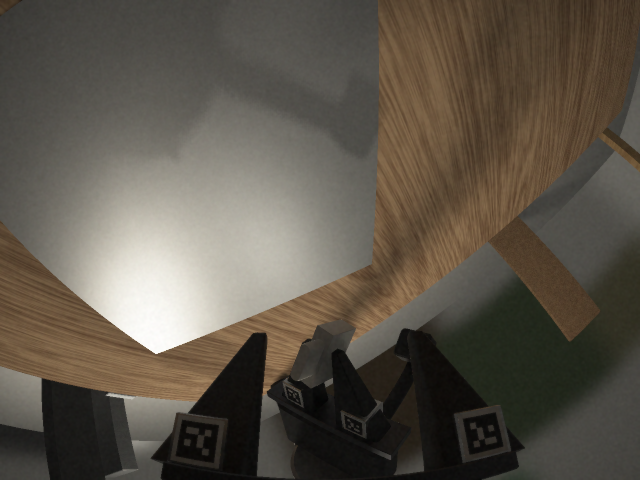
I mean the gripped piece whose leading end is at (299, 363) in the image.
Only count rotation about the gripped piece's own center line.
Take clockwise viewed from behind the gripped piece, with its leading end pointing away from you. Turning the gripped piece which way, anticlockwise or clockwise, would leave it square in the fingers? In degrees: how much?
Clockwise, 16.1°
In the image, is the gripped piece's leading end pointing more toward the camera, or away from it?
Toward
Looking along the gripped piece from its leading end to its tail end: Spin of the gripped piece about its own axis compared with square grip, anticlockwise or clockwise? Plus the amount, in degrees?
Clockwise, 16.1°
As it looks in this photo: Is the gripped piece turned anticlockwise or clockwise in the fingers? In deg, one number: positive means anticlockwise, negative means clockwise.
-16.1
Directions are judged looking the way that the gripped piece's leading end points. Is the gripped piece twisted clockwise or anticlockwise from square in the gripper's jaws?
Anticlockwise
